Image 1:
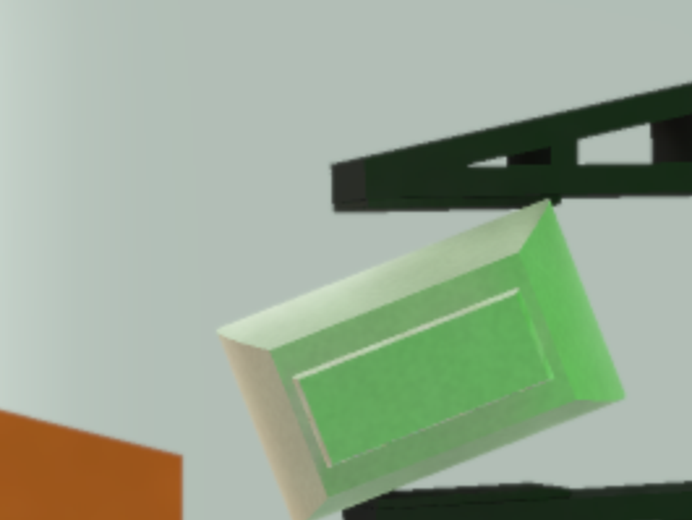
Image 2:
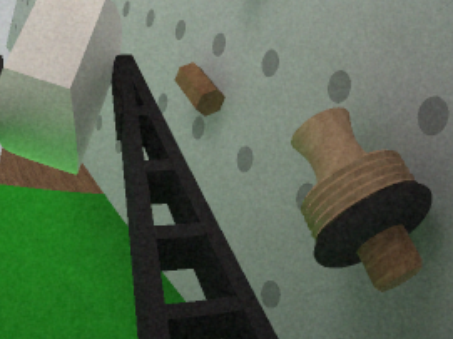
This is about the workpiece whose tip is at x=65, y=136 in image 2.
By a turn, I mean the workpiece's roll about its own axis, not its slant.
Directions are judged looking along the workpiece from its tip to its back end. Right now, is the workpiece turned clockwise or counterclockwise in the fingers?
Counterclockwise
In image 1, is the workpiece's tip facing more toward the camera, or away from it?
Toward
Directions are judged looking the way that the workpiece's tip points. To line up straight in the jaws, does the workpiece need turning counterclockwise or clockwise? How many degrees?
Counterclockwise, 20 degrees
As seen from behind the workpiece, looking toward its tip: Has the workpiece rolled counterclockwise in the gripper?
No
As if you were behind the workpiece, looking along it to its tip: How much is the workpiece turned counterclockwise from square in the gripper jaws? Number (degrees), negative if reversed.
-20
